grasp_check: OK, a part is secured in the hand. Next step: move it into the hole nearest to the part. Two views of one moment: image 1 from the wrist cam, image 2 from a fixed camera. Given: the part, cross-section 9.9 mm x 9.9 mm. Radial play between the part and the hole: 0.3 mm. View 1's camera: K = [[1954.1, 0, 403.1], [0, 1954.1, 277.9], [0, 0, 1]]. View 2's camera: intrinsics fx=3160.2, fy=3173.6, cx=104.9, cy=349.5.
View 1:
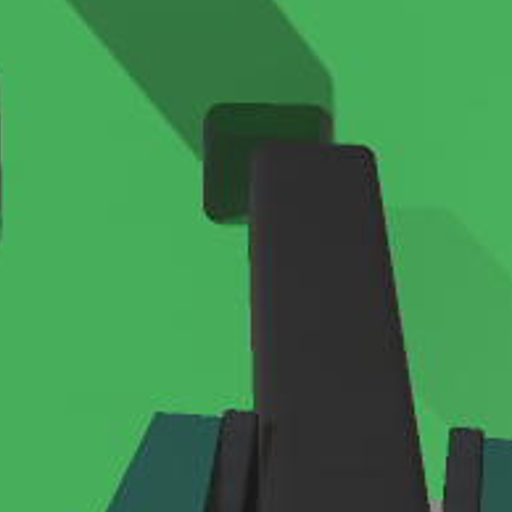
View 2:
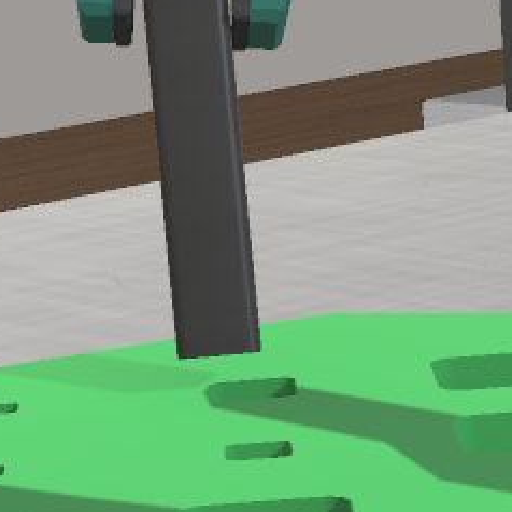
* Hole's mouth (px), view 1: (267, 165)
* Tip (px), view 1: (311, 198)
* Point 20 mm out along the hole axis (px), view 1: (270, 249)
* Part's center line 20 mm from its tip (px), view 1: (323, 329)
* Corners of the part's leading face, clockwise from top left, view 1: (252, 140), (377, 145), (368, 253), (247, 249)
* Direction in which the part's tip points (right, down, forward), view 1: [-0.08, -0.51, 0.86]
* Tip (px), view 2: (219, 354)
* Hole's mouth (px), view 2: (252, 389)
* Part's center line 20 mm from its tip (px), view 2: (203, 186)
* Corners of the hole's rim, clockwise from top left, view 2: (207, 383), (295, 376), (298, 395), (208, 402)
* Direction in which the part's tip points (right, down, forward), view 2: [0.10, 0.99, 0.04]
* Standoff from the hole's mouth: 4.3 mm
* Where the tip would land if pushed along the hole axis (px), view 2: (222, 389)
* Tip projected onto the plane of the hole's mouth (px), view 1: (309, 181)

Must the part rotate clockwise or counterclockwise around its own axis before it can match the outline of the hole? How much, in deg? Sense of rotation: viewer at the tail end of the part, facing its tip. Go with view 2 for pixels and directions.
Counterclockwise, 1°

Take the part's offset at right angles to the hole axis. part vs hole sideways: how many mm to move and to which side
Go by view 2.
3.5 mm, right

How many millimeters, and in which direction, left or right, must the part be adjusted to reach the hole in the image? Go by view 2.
3.5 mm, right

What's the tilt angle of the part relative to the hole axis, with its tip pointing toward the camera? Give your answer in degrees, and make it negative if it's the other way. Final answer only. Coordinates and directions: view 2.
9

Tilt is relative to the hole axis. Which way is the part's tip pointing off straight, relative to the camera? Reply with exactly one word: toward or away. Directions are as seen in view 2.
toward

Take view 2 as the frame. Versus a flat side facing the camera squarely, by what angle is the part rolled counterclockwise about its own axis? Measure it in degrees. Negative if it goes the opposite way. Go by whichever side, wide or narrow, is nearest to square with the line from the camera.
-2

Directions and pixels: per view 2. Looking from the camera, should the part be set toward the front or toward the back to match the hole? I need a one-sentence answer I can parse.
It should be set toward the front.

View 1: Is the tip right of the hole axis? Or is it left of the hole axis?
Right
